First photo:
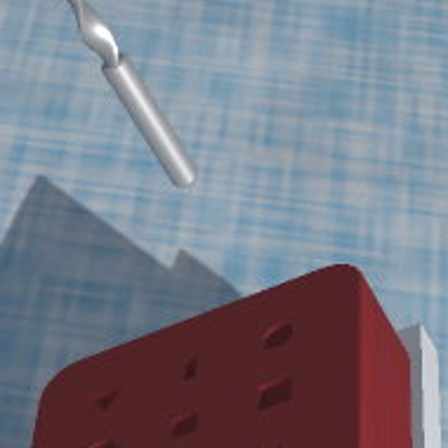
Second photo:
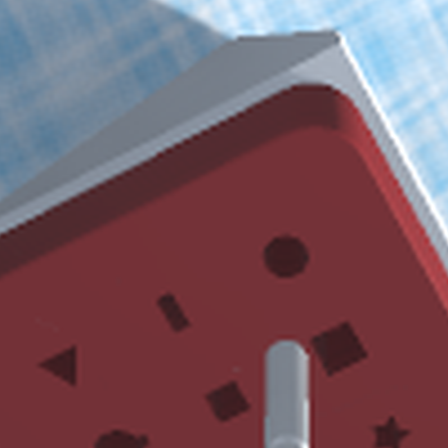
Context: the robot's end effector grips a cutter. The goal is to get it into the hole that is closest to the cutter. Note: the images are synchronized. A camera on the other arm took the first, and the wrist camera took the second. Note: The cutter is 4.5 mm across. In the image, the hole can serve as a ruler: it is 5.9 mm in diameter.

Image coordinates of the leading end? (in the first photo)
(187, 179)
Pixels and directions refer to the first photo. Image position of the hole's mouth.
(277, 335)
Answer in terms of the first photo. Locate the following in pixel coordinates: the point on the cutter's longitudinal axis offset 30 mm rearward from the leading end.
(93, 29)
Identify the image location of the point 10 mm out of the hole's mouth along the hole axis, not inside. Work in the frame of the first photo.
(251, 293)
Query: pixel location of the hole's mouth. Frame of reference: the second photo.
(285, 256)
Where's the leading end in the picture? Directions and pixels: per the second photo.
(286, 357)
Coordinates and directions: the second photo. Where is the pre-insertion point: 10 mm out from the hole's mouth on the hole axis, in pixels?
(285, 286)
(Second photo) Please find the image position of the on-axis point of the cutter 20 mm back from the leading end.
(287, 438)
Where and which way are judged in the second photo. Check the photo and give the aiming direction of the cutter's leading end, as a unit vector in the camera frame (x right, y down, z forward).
[0.02, -0.25, 0.97]
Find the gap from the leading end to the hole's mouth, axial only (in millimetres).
34 mm
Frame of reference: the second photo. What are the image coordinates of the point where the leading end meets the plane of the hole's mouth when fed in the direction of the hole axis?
(284, 247)
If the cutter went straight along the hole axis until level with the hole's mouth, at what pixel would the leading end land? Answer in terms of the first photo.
(281, 330)
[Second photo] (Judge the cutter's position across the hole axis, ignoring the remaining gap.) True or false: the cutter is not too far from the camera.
True
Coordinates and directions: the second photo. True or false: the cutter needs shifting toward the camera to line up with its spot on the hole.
False
